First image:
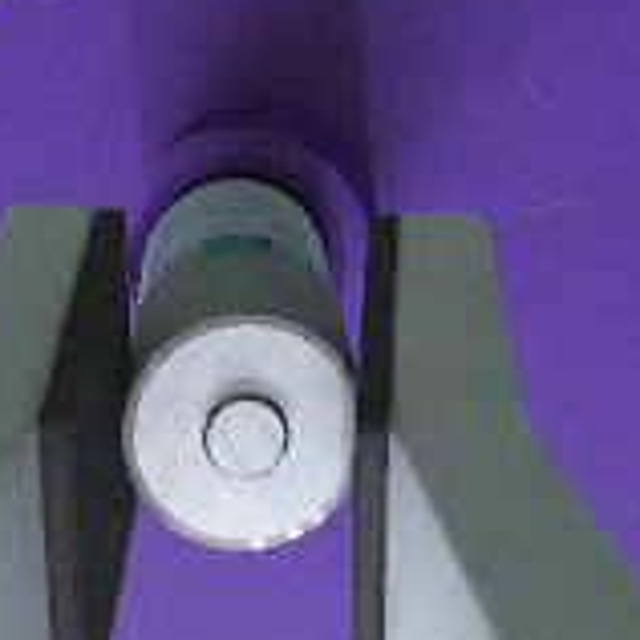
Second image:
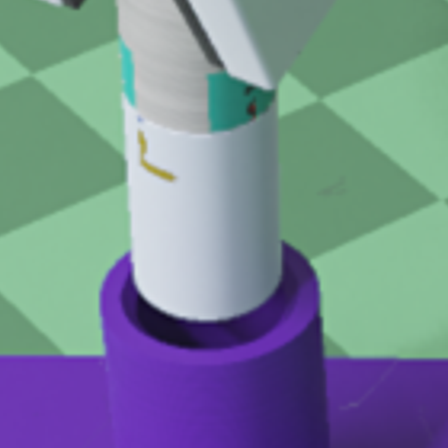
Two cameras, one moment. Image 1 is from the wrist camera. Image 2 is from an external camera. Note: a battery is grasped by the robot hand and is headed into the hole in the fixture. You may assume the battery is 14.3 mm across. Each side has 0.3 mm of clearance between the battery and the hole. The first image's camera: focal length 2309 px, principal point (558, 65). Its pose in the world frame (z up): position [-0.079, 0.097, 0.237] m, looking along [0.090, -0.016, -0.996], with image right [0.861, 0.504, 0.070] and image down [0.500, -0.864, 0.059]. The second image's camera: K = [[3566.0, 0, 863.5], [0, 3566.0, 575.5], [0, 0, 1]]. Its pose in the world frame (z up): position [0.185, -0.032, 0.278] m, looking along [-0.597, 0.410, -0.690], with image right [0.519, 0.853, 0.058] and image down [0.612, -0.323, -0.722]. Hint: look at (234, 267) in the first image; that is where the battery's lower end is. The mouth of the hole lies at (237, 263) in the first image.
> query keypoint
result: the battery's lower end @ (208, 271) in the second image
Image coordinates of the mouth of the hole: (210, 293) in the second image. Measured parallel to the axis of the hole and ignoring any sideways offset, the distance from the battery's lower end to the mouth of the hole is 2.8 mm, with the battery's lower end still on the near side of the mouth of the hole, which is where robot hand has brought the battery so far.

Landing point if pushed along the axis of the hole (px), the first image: (237, 262)
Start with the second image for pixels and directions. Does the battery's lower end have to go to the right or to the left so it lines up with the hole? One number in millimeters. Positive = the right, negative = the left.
0
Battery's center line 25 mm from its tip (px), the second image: (200, 77)
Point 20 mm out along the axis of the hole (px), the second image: (195, 130)
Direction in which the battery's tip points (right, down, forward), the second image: [-0.11, 0.66, 0.74]
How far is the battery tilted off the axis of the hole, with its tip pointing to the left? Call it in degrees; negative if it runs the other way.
+1.9
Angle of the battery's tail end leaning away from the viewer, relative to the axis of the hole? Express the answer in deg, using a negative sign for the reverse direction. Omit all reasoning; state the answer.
-5.1
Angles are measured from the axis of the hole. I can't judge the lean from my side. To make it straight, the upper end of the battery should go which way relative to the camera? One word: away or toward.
away
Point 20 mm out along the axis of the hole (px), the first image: (218, 303)
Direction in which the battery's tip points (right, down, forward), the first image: [-0.15, -0.11, 0.98]
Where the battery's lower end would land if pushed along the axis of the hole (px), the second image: (210, 293)
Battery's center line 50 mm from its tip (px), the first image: (245, 432)
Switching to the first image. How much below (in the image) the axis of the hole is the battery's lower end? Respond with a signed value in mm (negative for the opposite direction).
0
